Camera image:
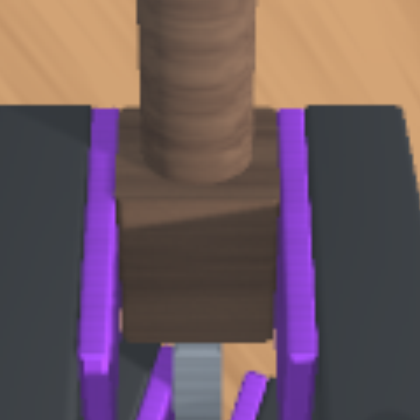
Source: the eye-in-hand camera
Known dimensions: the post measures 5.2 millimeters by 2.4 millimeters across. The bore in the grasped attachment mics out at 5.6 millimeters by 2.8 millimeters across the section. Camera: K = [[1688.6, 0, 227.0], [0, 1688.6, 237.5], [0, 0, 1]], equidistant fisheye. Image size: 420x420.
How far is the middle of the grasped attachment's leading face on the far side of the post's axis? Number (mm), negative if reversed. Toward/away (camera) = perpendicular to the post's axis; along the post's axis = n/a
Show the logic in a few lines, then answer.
Leading end at (198, 296), post at (197, 344)
Gap along the axis ≈ 7.7 mm
Pushed straight on, it lands at (198, 344)
Its miss has a component of 0.0 px to the far side
Scale that way ≈ 7.64 px/mm
Offset = 0.0 / 7.64 = 0.0 mm
Final answer: 0.0
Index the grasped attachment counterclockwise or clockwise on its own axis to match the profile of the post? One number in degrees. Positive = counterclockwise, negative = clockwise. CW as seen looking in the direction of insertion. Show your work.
Across its leading end, its midline runs from (124, 296) to (272, 296)
Matched to the post, that would run from (124, 296) to (272, 296)
So it's rolled about 0°
Final answer: 0
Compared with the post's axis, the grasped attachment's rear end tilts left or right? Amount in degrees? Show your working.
Leading end at (198, 296)
30 mm back along its center line: (196, 77)
If it were straight, that would be at (198, 77)
The difference has a component of 1.3 px left
At about 11.51 px/mm, that's 1.3 / 11.51 = 0.1 mm
Its rear end leans asin(0.1 / 30) = 0° that way
Final answer: 0°
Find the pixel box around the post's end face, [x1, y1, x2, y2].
[178, 339, 216, 348]
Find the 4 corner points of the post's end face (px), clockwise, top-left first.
(178, 339), (216, 339), (216, 348), (178, 348)
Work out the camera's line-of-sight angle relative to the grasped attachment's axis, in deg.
39
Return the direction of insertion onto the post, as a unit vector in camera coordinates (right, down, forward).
[-0.01, 0.66, 0.75]
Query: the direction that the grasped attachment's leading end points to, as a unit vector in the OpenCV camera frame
[-0.01, 0.66, 0.75]
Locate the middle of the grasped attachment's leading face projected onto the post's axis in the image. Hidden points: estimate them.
(197, 296)
